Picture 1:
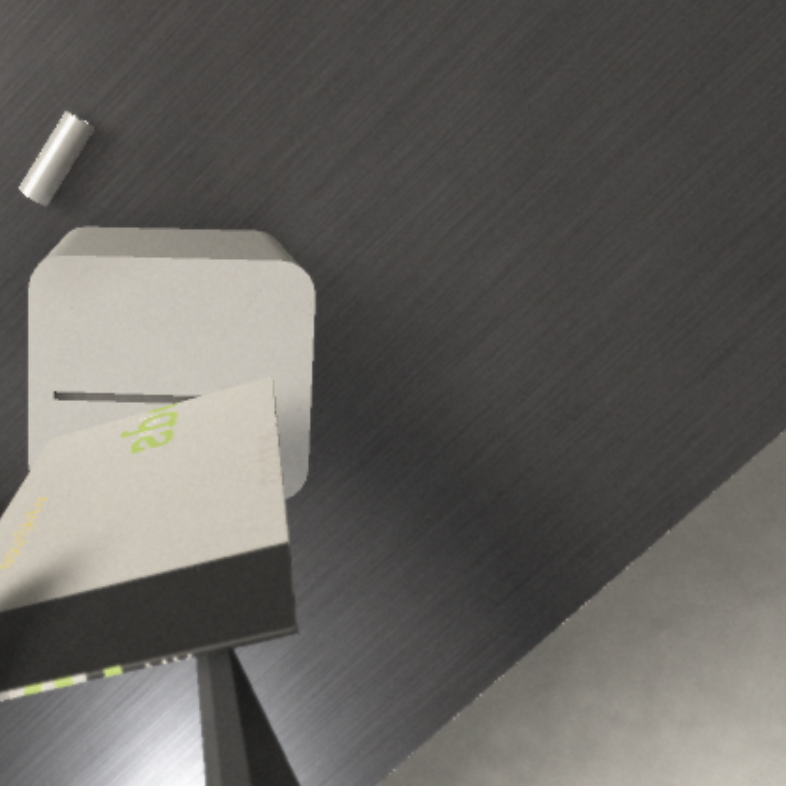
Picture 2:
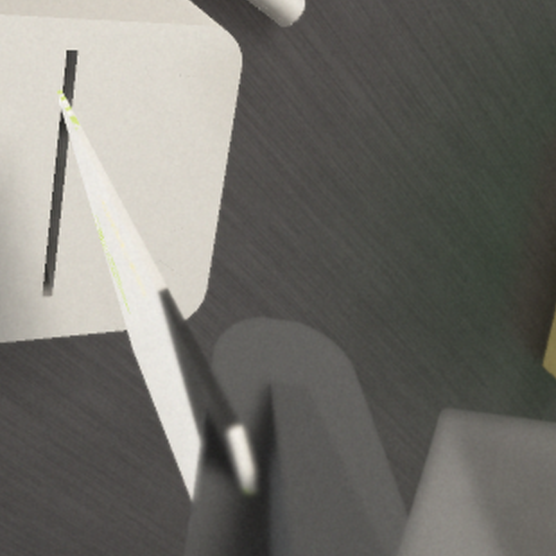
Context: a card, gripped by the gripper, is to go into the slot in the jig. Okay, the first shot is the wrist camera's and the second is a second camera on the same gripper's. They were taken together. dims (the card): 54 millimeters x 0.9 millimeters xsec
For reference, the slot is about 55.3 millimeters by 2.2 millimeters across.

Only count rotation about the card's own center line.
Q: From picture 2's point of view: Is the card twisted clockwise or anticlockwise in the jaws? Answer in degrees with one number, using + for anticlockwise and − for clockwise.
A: 20
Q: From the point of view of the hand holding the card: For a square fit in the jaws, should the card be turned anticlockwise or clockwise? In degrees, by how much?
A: Clockwise, 20°
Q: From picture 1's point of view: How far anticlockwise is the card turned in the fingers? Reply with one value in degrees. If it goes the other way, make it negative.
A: 20
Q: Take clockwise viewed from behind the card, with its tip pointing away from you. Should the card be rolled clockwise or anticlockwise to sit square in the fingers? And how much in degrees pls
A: Clockwise, 20°
